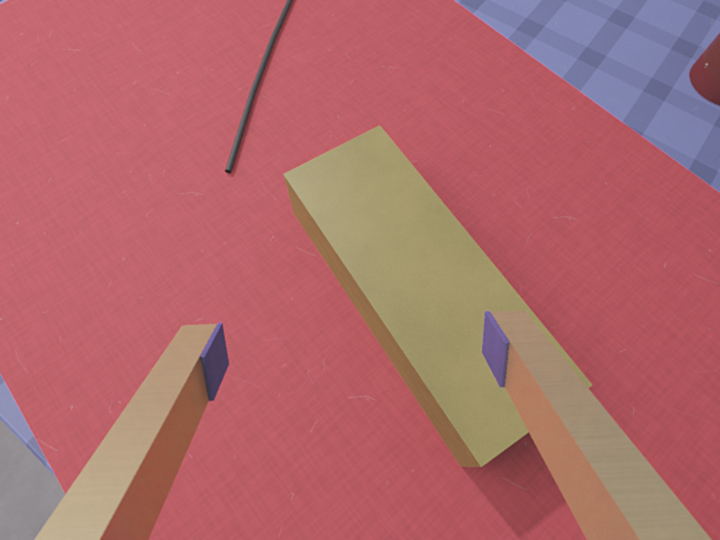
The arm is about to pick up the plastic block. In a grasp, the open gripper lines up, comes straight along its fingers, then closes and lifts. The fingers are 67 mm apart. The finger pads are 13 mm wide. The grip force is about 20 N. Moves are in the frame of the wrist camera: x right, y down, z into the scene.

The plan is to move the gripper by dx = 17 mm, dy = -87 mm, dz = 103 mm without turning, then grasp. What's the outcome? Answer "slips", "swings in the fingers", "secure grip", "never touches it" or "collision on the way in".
never touches it

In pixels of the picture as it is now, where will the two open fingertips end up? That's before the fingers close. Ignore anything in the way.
[323, 130] and [460, 125]

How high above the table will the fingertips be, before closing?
74 mm

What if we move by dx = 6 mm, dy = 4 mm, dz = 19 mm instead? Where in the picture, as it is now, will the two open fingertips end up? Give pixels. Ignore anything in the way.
[263, 346] and [484, 336]

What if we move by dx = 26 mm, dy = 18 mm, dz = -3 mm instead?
[326, 417] and [588, 404]

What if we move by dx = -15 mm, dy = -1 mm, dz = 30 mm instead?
[207, 324] and [412, 315]

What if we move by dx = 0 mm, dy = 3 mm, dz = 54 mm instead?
[268, 329] and [444, 321]

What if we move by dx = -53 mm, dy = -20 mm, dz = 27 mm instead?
[83, 266] and [293, 257]

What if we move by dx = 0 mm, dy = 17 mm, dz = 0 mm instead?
[226, 409] and [482, 397]

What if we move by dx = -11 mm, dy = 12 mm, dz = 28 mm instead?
[218, 365] and [425, 356]
